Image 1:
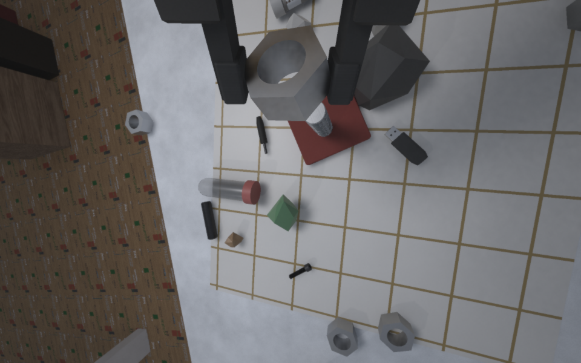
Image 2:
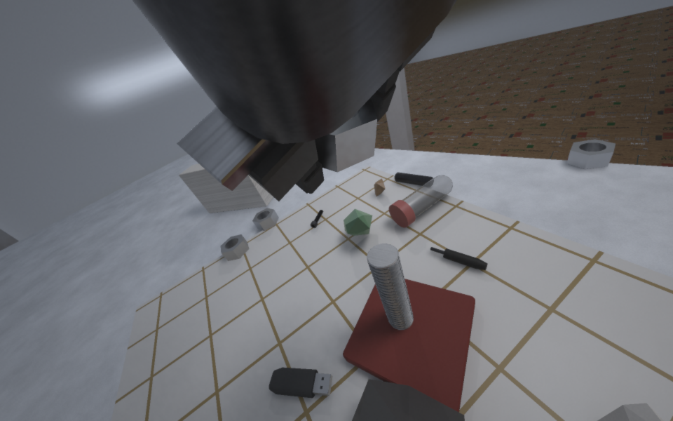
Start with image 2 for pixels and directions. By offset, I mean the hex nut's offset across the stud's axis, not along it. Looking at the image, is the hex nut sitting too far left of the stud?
Yes
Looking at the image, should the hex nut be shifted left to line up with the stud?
No
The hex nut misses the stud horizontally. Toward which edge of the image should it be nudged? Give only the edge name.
right
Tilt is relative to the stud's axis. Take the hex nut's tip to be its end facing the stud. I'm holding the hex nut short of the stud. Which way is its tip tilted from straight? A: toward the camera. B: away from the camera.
B
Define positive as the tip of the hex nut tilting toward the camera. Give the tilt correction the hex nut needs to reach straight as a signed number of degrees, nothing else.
14.8
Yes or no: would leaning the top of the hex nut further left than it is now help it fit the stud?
yes
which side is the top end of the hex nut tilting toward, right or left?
right
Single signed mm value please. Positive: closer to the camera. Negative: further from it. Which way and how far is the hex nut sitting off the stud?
-6
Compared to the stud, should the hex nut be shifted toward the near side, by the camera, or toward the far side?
Toward the near side, 6 mm.
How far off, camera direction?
6 mm too far from the camera.
